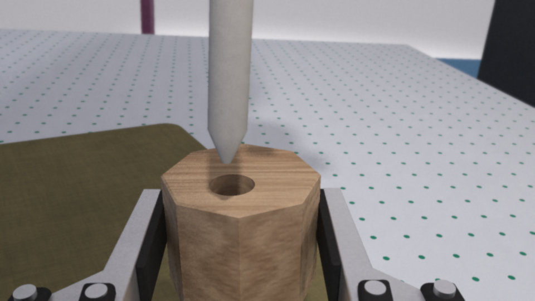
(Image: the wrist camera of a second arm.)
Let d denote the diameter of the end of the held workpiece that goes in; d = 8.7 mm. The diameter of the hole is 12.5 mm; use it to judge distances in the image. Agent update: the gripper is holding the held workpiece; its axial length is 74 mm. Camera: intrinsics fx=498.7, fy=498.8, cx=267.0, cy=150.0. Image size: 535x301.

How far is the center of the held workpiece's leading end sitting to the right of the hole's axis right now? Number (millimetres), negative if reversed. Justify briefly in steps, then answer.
Tip at [226, 161], hole at [231, 184]
Gap along the axis ≈ 15.3 mm
Pushed straight in, it lands at [228, 220]
Its miss has a component of 4.6 px to the left
Scale that way ≈ 3.97 px/mm
Offset = 4.6 / 3.97 = 1.2 mm
=> -1.2
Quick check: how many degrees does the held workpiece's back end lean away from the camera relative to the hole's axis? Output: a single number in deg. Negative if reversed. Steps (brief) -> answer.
Tip at [226, 161]
30 mm back along its center line: [230, 26]
If it were straight, that would be at [221, 25]
The difference has a component of 0.2 px nearer to the camera
At about 0.88 px/mm, that's 0.2 / 0.88 = 0.2 mm
Its back end leans asin(0.2 / 30) = 0° that way
=> 0
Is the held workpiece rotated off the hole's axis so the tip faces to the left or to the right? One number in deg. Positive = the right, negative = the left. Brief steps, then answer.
Tip at [226, 161]
30 mm back along its center line: [230, 26]
If it were straight, that would be at [221, 25]
The difference has a component of 8.8 px to the right
At about 5.02 px/mm, that's 8.8 / 5.02 = 1.8 mm
Its back end leans asin(1.8 / 30) = 3° that way, so its tip points to the left
=> -3
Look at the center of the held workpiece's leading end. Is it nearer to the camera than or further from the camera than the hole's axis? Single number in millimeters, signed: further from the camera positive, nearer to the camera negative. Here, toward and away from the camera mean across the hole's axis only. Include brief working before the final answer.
Tip at [226, 161], hole at [231, 184]
Gap along the axis ≈ 15.3 mm
Pushed straight in, it lands at [228, 220]
Its miss has a component of 35.3 px nearer to the camera
Scale that way ≈ 1.96 px/mm
Offset = 35.3 / 1.96 = 18.0 mm
=> -18.0
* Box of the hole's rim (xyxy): [208, 174, 254, 195]
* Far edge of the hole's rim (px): [231, 174]
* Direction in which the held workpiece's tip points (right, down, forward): [-0.06, 0.91, 0.41]
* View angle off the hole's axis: 62 degrees
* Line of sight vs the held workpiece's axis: 65 degrees
